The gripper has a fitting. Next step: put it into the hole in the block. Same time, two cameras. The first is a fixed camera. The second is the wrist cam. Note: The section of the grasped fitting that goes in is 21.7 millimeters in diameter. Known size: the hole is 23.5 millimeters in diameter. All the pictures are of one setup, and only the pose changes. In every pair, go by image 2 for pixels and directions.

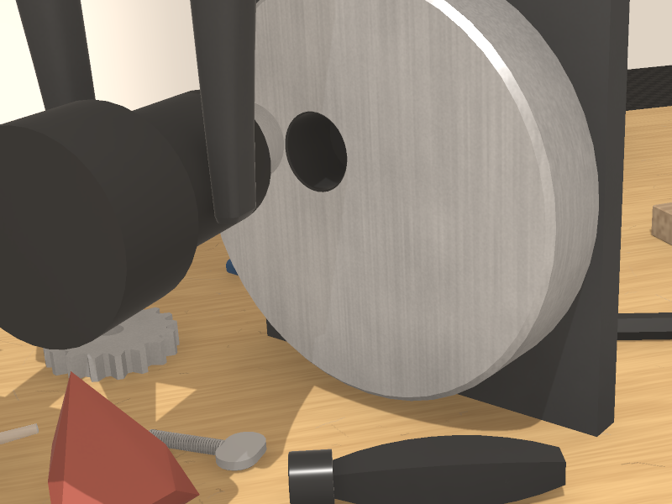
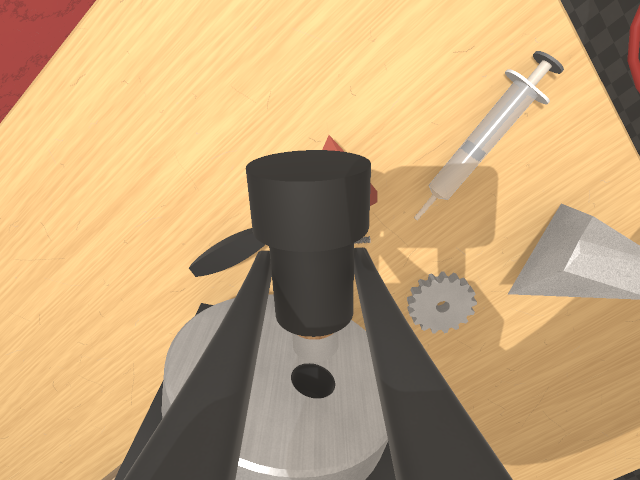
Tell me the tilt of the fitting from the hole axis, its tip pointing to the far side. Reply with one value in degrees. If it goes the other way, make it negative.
3
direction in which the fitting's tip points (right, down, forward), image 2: [0.03, 0.90, 0.43]

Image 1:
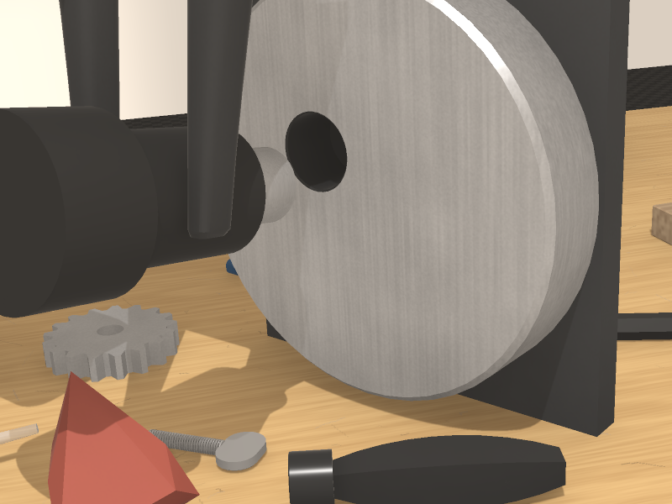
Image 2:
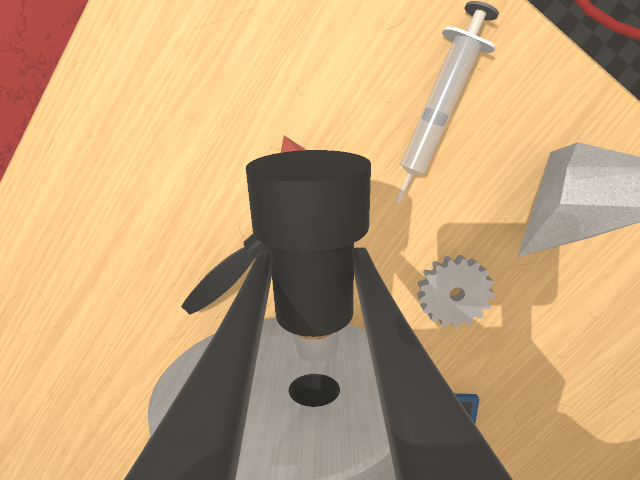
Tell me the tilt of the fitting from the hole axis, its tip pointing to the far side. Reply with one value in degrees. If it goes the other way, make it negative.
10
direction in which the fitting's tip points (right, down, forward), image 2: [0.03, 0.90, 0.43]

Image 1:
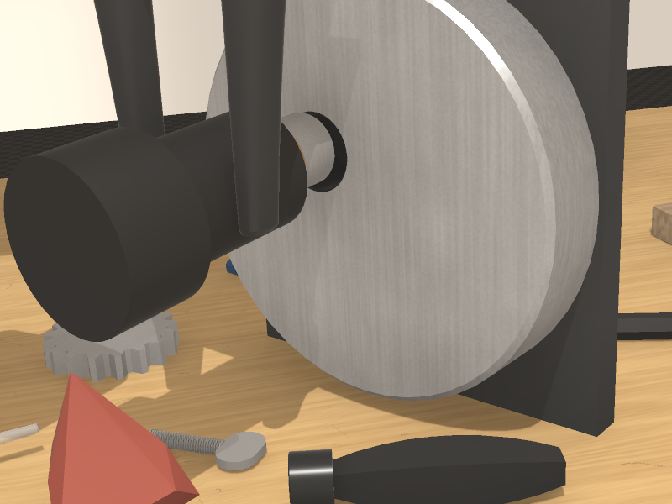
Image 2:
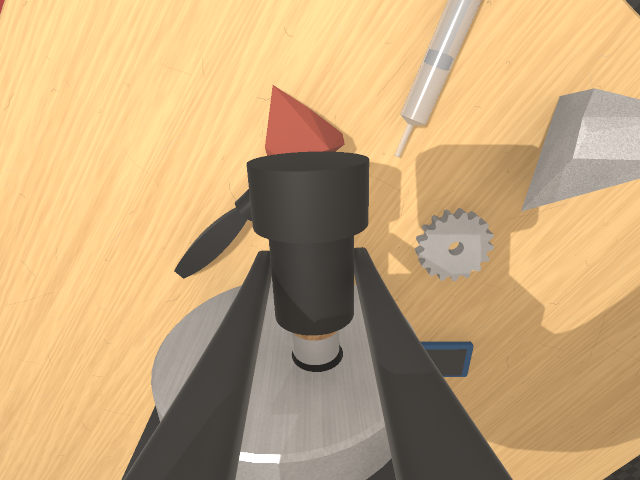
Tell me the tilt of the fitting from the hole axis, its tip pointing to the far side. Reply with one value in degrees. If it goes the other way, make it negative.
-4
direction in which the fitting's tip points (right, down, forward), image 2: [0.03, 0.94, 0.35]
